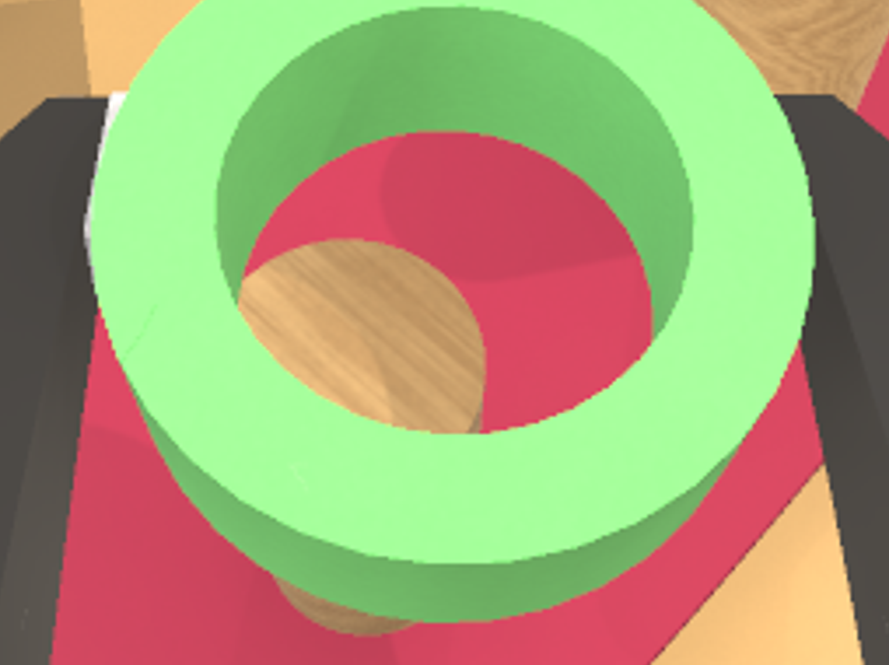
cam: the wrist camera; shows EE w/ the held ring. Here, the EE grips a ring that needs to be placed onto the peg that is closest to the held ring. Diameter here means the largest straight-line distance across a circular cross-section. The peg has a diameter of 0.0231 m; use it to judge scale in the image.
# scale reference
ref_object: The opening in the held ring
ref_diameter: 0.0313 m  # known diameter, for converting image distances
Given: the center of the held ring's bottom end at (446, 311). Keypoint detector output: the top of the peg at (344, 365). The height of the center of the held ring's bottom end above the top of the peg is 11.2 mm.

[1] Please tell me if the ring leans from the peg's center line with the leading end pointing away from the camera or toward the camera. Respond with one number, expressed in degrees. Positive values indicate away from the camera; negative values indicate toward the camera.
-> 1

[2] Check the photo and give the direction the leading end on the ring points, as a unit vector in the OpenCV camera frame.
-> [0.00, 0.48, 0.88]

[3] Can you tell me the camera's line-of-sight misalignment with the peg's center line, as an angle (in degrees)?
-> 22 degrees

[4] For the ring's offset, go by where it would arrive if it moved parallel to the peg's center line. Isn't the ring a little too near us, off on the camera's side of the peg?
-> Yes
